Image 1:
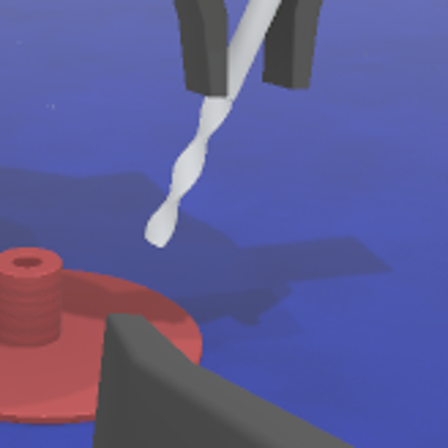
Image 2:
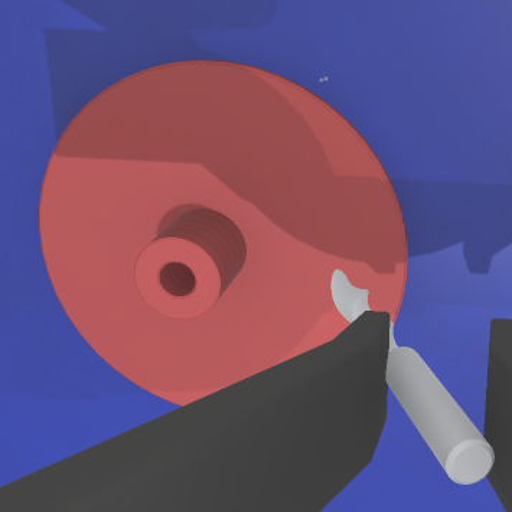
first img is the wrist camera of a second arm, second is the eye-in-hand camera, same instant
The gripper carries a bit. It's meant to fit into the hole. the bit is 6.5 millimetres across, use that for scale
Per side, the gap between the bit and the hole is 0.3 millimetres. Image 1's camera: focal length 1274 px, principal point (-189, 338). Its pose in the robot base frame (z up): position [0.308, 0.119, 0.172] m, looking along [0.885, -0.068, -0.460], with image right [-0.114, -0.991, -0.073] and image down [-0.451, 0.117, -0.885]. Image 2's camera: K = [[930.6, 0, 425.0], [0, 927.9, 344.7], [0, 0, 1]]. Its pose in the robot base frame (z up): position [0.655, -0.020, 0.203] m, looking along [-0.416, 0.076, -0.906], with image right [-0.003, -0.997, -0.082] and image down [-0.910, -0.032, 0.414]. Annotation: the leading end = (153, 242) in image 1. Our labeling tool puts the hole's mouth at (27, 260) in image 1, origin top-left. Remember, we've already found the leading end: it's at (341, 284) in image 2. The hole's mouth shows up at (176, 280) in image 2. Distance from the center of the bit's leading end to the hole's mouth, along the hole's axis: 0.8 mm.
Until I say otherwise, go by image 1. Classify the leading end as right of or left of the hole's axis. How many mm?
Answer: Right, 30.7 mm
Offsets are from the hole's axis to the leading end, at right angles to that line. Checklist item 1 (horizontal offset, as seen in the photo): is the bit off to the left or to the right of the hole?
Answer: Right
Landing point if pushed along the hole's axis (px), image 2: (342, 282)
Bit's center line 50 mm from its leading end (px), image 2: (422, 396)
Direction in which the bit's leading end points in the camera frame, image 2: [-0.31, -0.38, 0.87]
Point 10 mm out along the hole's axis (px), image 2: (158, 299)
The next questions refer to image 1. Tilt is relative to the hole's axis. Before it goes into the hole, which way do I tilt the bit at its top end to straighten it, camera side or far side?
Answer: Camera side
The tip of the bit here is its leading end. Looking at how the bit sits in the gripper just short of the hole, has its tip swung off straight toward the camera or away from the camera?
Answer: Its tip has swung 9° toward the camera.
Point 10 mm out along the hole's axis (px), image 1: (27, 223)
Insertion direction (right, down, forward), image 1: [0.07, 0.88, 0.46]
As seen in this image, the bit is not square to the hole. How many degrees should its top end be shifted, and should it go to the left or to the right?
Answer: 21 degrees, to the left
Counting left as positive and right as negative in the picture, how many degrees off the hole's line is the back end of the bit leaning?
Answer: -21°
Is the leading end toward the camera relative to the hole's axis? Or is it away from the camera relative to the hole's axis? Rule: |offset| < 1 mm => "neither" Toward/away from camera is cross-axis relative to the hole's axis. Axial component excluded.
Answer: Away
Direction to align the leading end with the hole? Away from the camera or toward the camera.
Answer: Toward
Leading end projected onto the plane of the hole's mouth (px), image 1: (153, 245)
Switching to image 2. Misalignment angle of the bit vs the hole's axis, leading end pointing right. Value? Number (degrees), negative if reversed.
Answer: -23
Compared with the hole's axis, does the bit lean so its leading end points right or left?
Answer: Left
